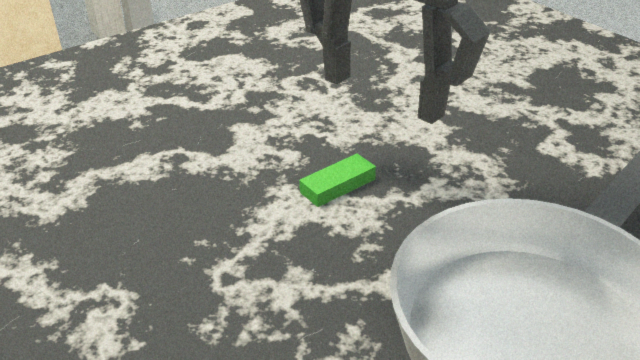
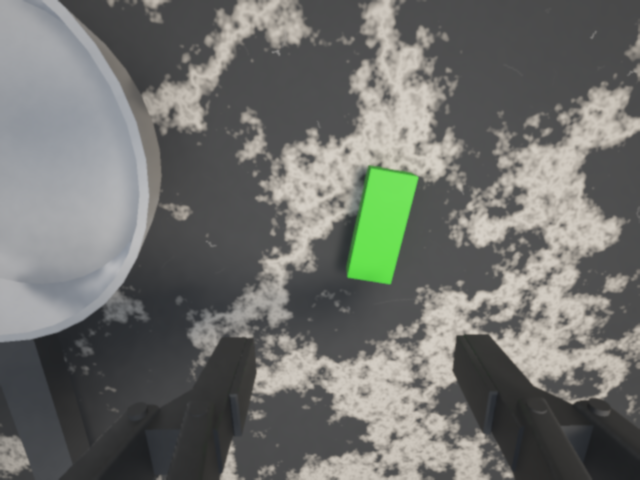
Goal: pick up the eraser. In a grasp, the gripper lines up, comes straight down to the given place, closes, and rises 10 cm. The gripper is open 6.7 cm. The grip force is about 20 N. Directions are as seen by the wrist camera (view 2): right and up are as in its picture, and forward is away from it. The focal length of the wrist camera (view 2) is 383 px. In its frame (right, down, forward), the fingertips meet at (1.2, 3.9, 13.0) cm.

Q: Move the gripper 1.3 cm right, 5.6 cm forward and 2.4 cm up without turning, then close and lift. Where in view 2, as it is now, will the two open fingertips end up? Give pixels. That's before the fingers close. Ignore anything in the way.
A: (302, 271) and (440, 269)

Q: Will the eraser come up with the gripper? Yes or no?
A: Yes

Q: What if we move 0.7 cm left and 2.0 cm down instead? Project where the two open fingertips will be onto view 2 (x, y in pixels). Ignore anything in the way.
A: (233, 412) and (432, 410)

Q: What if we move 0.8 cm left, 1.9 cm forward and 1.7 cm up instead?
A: (242, 297) and (415, 294)

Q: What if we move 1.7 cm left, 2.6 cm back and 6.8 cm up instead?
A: (178, 135) and (425, 130)

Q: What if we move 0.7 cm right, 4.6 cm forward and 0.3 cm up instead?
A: (287, 317) and (433, 316)

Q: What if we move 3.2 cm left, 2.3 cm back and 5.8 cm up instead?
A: (127, 172) and (368, 169)

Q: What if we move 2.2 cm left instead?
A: (191, 355) and (388, 352)

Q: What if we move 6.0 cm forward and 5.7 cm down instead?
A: (276, 433) and (411, 432)

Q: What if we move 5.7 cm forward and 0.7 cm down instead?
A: (275, 334) and (412, 332)
